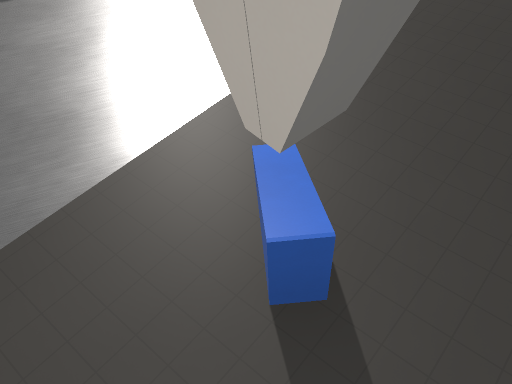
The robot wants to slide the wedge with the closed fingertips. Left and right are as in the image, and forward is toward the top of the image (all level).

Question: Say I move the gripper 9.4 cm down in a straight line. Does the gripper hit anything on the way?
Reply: No
